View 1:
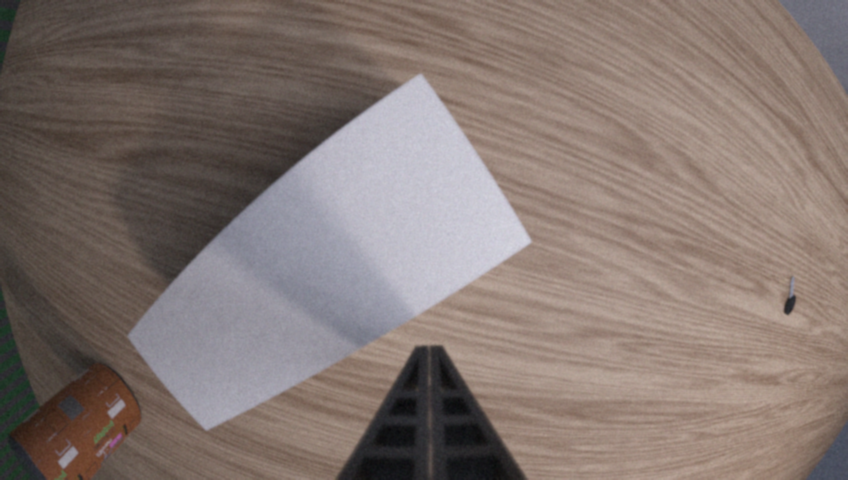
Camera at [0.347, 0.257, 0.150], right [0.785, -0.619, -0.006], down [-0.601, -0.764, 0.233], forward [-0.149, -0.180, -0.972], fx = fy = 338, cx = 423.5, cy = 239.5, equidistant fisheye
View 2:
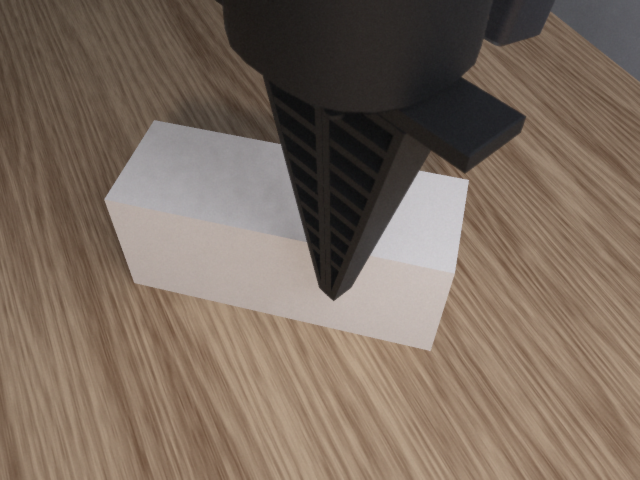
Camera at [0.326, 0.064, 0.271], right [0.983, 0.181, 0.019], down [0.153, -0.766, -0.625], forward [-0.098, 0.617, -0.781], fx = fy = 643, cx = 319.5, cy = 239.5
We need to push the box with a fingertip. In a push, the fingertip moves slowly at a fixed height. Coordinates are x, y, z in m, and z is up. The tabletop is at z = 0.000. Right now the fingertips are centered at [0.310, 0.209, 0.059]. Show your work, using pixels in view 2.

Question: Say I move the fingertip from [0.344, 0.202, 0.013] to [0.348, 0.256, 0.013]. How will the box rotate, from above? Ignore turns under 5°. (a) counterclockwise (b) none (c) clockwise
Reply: Center of mass: [291, 234]
Path: [404, 371] to [422, 276]
Looking along the push, its line passes 0.065 m right of the center of mass.
Pushing on the right turns it counterclockwise.
Answer: a
